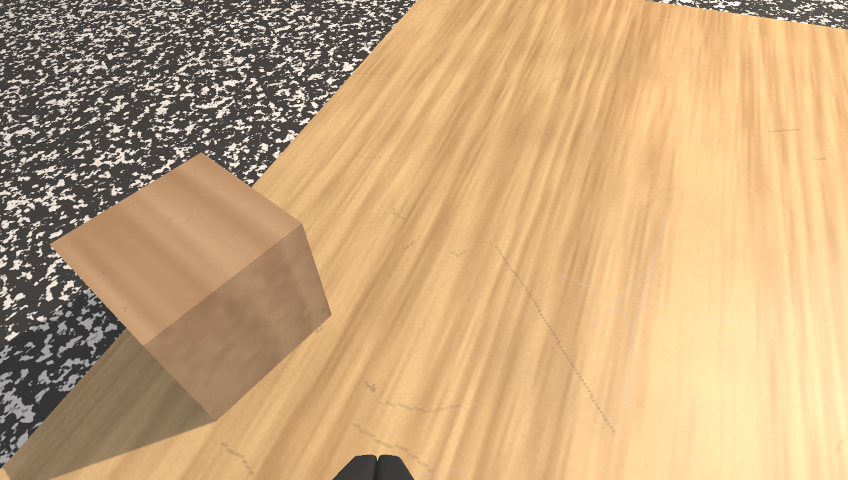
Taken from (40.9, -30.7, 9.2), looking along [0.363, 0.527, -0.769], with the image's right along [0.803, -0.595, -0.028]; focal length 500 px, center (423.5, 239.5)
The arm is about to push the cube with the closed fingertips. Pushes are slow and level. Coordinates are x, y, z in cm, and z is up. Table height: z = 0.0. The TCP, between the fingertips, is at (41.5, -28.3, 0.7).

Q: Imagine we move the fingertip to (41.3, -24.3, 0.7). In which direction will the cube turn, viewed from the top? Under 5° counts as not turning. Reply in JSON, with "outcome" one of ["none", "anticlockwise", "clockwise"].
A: {"outcome": "anticlockwise"}
